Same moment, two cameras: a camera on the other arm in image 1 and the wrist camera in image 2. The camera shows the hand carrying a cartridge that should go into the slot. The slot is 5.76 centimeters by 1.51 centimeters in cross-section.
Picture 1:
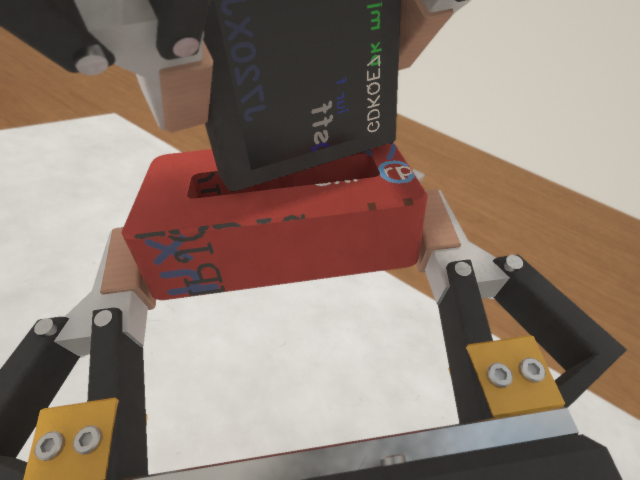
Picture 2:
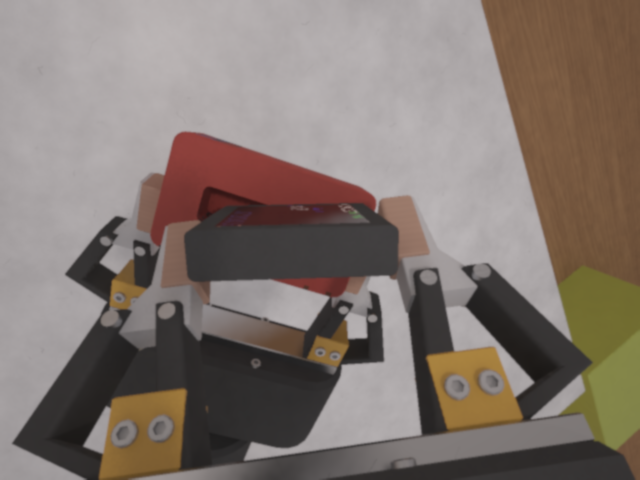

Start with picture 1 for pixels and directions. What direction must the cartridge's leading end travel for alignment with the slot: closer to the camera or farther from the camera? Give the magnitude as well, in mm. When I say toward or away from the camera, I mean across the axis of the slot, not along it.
closer, 5.1 mm
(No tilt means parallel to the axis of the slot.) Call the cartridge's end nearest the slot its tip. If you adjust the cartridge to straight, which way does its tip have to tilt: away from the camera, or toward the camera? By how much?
Away from the camera, 1.8 degrees
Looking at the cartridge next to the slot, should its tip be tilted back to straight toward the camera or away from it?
Its tip should be tilted back away from the camera.
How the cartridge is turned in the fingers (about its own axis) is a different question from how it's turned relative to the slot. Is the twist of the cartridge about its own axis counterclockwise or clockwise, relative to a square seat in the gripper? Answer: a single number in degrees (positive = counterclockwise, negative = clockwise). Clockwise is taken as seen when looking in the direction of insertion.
-5.5
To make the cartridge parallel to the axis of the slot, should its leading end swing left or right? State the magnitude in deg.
left, 1.5°
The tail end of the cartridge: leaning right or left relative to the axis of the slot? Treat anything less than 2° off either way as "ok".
ok
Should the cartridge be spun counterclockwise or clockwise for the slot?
Clockwise
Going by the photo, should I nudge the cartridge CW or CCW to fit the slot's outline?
Nudge it 19.5° CW.
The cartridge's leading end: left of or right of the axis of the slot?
right
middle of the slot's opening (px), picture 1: (284, 175)
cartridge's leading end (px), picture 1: (310, 156)
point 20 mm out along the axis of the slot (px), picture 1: (275, 111)
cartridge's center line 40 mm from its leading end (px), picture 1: (294, 11)
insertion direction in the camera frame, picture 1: [0.06, 0.77, 0.63]
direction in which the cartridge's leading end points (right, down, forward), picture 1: [0.08, 0.79, 0.61]
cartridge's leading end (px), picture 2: (295, 221)
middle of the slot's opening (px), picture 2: (270, 224)
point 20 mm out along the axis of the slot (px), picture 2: (267, 236)
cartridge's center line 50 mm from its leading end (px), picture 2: (293, 251)
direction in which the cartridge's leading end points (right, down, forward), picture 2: [-0.05, -0.21, 0.98]
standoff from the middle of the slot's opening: 2.6 mm
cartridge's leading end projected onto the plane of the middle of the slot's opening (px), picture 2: (295, 220)
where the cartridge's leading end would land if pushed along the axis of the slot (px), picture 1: (311, 164)
